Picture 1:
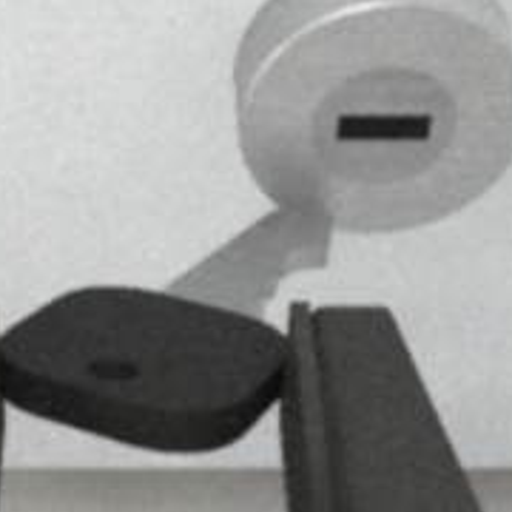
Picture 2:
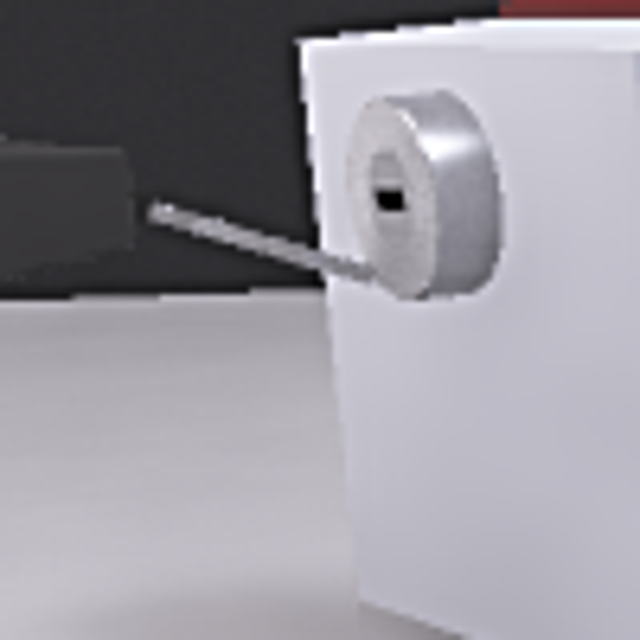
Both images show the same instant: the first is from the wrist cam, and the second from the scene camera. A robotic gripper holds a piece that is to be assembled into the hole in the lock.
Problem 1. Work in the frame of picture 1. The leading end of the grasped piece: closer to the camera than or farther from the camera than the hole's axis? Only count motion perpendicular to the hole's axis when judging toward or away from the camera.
Farther
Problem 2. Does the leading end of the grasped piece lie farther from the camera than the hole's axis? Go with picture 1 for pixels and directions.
Yes
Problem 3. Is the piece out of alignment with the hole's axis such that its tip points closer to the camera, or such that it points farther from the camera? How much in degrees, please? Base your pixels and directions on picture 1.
Farther, 29°
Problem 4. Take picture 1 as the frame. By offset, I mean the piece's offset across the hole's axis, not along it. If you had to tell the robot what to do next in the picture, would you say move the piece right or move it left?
I'd say move it right.
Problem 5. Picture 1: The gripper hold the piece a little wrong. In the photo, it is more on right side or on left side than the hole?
Left side
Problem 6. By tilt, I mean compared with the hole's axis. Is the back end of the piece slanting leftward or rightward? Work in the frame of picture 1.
It slants leftward.
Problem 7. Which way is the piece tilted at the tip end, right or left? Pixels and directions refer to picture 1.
Right
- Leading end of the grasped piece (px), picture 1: [320, 221]
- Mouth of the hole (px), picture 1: [383, 127]
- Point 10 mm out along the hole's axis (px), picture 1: [396, 189]
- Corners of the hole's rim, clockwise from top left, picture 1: [338, 115], [432, 115], [428, 139], [335, 139]
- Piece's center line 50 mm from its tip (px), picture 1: [109, 390]
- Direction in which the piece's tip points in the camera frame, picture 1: [0.43, -0.30, 0.85]
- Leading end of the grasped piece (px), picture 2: [375, 278]
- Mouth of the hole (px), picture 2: [390, 199]
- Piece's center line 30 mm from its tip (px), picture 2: [174, 217]
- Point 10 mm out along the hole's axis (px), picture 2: [326, 207]
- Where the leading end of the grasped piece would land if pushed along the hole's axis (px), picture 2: [382, 277]
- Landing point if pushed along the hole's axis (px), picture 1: [319, 214]
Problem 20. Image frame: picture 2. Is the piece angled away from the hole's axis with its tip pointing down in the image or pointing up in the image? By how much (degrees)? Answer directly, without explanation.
Down, 24°
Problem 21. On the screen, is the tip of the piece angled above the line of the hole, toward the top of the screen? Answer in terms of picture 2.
No
